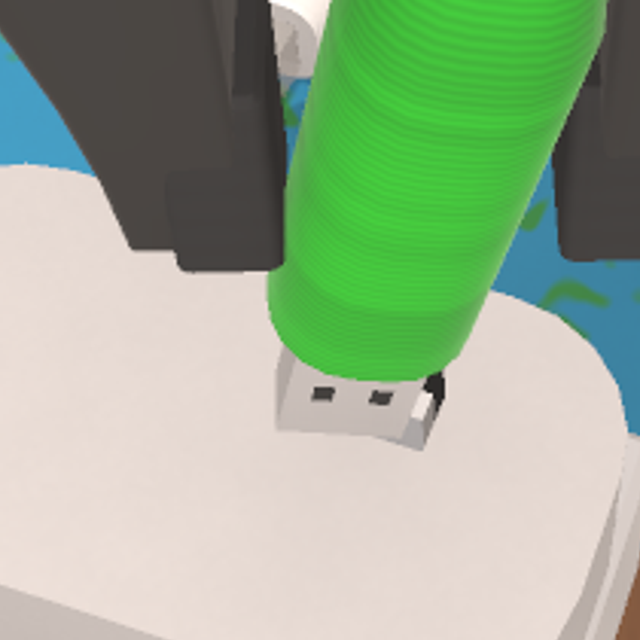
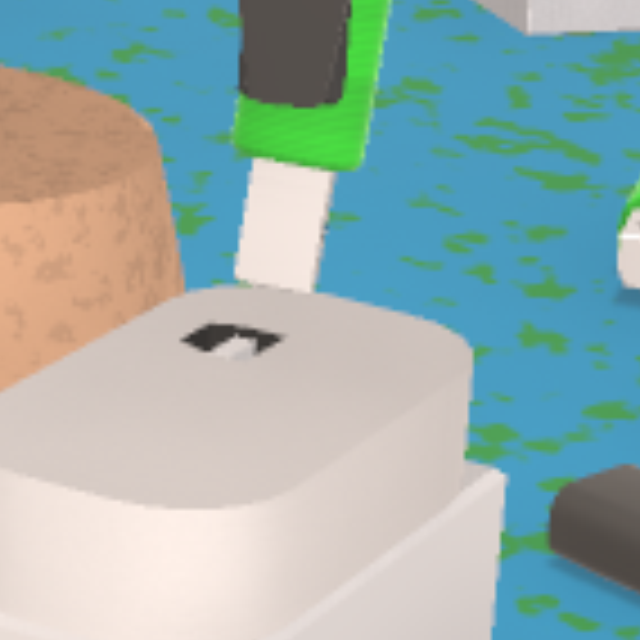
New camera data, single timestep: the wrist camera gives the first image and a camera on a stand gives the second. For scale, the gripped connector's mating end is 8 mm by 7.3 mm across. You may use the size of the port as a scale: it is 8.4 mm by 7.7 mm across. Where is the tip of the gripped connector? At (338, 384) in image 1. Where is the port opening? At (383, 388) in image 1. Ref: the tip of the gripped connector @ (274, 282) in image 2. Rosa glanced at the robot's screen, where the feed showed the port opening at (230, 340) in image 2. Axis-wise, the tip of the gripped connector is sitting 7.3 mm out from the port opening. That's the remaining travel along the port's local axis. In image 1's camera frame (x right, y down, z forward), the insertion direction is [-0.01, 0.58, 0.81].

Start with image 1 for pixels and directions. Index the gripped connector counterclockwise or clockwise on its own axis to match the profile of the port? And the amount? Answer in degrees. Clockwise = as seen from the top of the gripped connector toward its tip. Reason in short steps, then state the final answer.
Across its tip, its midline runs from (275, 380) to (399, 388)
Matched to the port, that would run from (280, 360) to (395, 408)
So it's rolled about 21° counterclockwise
Final answer: Clockwise, 21°
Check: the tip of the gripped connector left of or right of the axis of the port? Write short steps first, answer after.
Tip at (338, 384), port at (383, 388)
Gap along the axis ≈ 7.3 mm
Pushed straight in, it lands at (344, 441)
Its miss has a component of 44.0 px left
Scale that way ≈ 14.8 px/mm
Offset = 44.0 / 14.8 = 3.0 mm
Final answer: Left
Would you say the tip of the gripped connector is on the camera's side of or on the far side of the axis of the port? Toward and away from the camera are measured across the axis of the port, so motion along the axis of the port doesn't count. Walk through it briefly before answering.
Image 1: tip at (338, 384), port at (383, 388)
Image 2: tip at (274, 282), port at (230, 340)
Let g be the gap along the axis, d the offset away from image 1's camera, and s the offset to the right in image 1
s ≈ -3.0 mm
In image 1 it looks 0.4 mm out along the axis: 0.52 g + 0.85 d + 0.02 s = 0.4
In image 2 it looks 5.7 mm out along the axis: 0.93 g + 0.01 d + 0.36 s = 5.7
Solving: g = 7.3 mm, d = -3.9 mm
Final answer: Camera's side
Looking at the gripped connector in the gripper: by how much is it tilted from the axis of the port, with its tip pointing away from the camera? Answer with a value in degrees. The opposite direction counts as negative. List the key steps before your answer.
Tip at (338, 384)
30 mm back along its center line: (427, 120)
If it were straight, that would be at (307, 79)
The difference has a component of 41.1 px towards the camera
At about 15.03 px/mm, that's 41.1 / 15.03 = 2.7 mm
Its top leans asin(2.7 / 30) = 5° that way, so its tip points away from the camera
Final answer: 5
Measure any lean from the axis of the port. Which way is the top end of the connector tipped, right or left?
It's tipped right.
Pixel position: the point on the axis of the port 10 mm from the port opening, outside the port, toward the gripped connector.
(378, 306)
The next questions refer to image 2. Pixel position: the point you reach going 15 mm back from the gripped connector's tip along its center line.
(301, 126)
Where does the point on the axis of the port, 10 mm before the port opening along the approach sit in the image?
(236, 241)
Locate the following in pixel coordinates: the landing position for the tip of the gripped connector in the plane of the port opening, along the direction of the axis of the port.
(269, 355)
